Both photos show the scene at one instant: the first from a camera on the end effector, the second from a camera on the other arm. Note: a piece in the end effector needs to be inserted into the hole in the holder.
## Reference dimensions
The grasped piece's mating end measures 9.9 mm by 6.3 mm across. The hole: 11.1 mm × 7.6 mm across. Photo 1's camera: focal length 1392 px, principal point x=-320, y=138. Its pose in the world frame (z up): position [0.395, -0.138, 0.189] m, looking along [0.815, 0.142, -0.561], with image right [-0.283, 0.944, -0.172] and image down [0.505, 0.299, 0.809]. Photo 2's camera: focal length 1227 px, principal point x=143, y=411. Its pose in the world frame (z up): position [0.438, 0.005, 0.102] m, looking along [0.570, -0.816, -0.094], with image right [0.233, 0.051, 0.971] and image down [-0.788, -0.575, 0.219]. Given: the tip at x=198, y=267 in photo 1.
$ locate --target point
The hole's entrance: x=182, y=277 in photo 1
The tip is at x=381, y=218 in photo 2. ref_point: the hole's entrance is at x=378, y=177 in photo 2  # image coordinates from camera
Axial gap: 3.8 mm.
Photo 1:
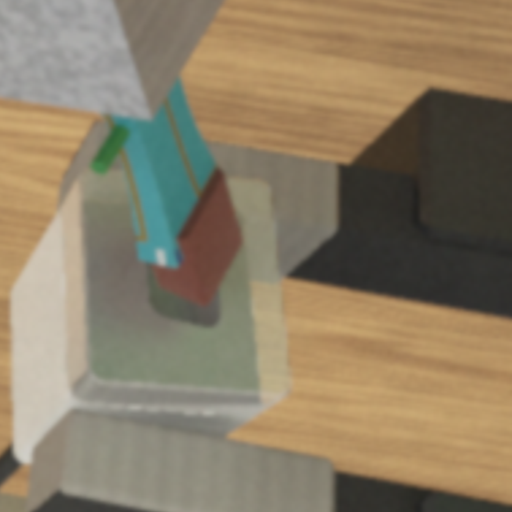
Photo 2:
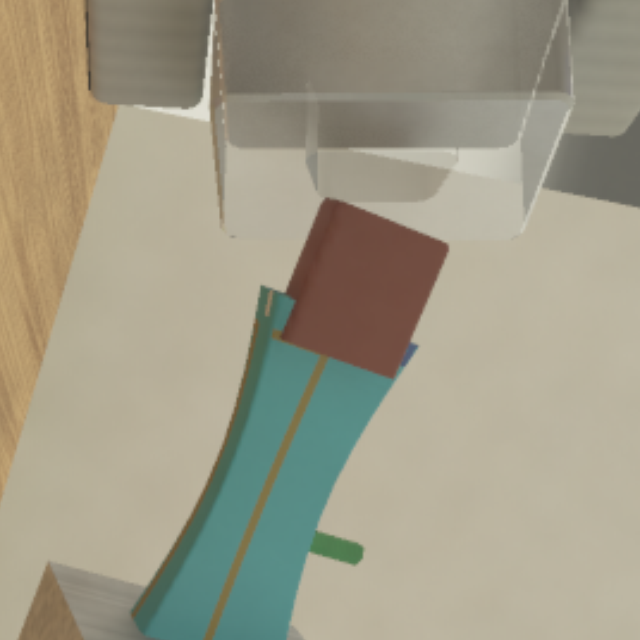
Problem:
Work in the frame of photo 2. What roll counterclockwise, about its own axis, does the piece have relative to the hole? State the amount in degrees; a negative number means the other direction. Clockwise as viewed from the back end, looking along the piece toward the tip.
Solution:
-28.2

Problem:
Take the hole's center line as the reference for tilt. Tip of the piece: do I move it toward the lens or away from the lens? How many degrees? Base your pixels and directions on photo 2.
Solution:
Away from the lens, 26.1°

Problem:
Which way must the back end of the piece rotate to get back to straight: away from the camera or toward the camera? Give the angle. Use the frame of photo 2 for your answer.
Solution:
Toward the camera, 26.1°

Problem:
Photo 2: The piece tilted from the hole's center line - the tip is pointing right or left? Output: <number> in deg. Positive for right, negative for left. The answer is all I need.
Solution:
+22.6

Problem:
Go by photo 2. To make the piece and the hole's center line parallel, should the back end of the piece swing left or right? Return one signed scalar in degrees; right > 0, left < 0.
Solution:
+22.6
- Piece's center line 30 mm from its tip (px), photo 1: x=132, y=62
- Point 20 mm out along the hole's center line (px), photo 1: x=245, y=209
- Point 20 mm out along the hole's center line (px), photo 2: x=378, y=424
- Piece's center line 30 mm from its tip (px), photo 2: x=233, y=574
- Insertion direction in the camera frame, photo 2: [0.06, -0.94, 0.33]
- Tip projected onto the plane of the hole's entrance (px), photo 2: x=380, y=173
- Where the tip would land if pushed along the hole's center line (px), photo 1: x=188, y=279

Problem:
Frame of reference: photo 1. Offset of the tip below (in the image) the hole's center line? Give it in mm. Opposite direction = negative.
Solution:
+0.2
